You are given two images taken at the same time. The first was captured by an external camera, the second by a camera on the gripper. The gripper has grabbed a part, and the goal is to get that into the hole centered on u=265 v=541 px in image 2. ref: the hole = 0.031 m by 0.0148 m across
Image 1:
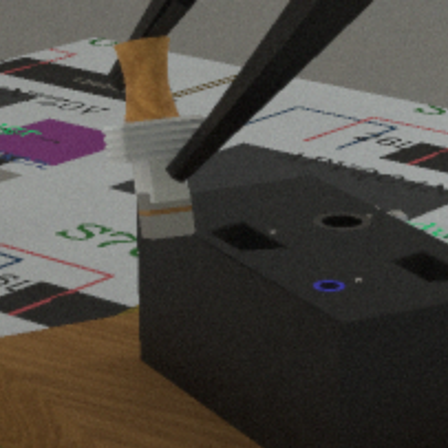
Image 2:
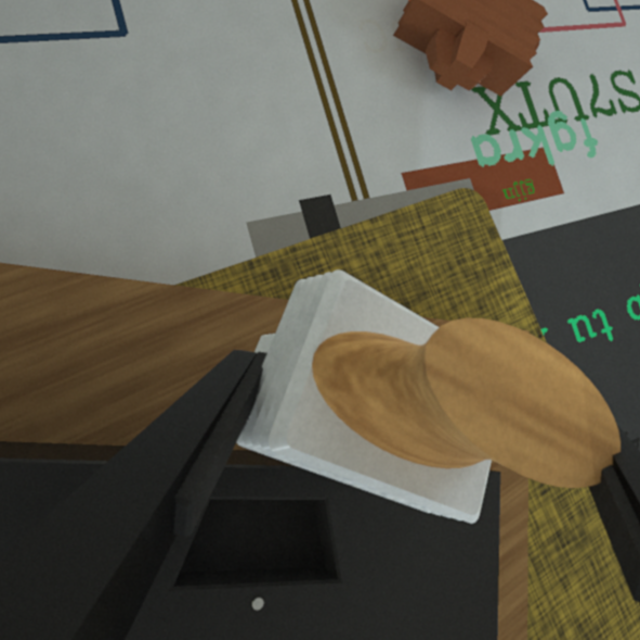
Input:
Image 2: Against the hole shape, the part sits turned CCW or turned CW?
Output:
CW

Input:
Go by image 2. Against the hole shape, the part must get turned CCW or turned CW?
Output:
CCW

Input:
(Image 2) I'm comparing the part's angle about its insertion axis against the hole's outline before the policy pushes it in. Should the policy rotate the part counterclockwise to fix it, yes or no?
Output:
Yes.

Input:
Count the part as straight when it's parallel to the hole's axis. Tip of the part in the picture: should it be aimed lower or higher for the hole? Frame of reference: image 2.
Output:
lower

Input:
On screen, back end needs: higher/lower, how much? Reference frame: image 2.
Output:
Higher, 2°

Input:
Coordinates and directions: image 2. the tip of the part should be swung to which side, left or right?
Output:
right

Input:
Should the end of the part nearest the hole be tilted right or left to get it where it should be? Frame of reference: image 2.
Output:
right

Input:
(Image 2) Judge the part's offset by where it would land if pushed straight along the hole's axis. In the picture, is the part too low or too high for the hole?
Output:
It's too high in the picture.

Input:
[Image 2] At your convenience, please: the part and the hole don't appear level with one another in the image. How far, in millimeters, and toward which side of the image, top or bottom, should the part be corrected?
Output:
Toward the bottom, 26.8 mm

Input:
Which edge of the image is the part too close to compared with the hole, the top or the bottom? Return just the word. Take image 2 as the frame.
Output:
top

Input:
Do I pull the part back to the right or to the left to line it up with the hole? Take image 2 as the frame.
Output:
left

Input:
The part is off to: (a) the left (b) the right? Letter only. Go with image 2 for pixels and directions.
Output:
b
